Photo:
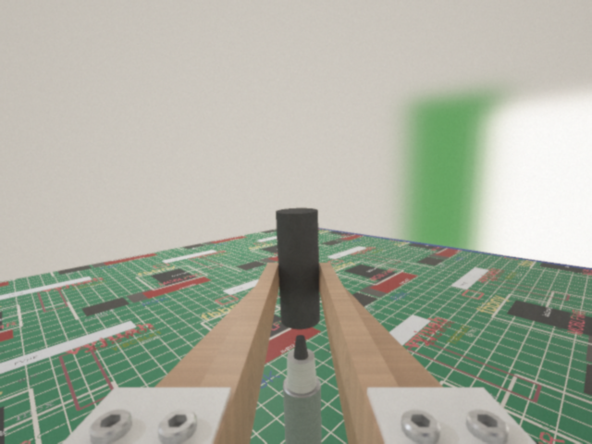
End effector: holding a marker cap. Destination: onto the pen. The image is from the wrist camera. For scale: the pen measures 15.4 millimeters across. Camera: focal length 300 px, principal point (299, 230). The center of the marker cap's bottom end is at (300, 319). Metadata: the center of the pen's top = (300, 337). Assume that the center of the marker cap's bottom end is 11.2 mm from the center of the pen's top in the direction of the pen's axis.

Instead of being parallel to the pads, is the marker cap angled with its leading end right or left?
right
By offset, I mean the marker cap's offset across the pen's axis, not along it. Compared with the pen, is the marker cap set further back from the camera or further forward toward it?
Further forward
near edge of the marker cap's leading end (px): (300, 329)
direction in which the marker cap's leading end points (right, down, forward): [0.03, 0.98, 0.20]
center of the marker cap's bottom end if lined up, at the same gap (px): (299, 316)
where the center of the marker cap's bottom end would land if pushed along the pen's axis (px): (301, 340)
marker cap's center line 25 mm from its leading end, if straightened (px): (299, 270)
